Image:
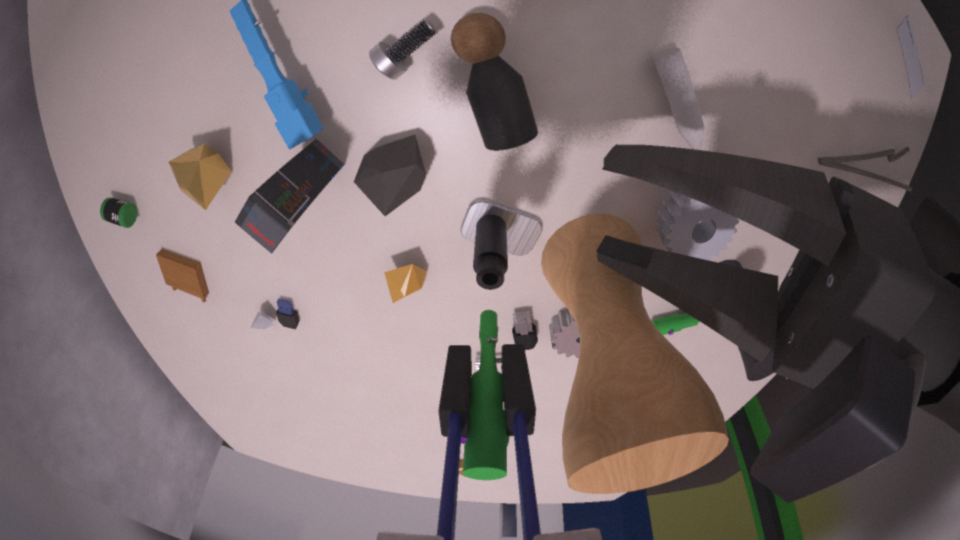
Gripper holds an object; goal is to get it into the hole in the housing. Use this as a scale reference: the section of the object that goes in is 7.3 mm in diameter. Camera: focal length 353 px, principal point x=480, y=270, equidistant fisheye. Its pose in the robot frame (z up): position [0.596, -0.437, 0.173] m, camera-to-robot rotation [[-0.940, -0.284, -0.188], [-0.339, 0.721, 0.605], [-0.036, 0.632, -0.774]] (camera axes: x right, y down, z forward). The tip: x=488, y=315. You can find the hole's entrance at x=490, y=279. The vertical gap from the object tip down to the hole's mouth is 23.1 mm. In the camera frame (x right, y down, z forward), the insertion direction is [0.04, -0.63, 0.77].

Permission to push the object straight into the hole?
Yes. It's lined up and straight, so guide it straight in.
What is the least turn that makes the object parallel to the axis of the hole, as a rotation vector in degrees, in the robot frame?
[0, 0, 0]
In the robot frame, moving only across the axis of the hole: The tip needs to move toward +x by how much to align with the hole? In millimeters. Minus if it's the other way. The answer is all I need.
-0.2
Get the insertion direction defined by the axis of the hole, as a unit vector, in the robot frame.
[0.00, 0.00, -1.00]
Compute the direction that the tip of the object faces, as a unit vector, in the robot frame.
[0.00, 0.00, -1.00]
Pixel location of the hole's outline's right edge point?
x=498, y=279
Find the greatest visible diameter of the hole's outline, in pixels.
17
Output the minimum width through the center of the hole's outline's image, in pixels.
13
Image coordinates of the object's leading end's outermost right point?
x=497, y=315
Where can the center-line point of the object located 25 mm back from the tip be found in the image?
x=487, y=364
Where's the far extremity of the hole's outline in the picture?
x=490, y=285
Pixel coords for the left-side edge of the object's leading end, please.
x=480, y=315
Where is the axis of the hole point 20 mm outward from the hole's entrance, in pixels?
x=489, y=310
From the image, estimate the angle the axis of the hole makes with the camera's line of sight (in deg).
41
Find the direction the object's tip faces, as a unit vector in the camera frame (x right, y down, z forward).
[0.03, -0.63, 0.77]
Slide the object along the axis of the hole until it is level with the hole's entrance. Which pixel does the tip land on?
x=489, y=279
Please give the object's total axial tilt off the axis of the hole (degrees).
0
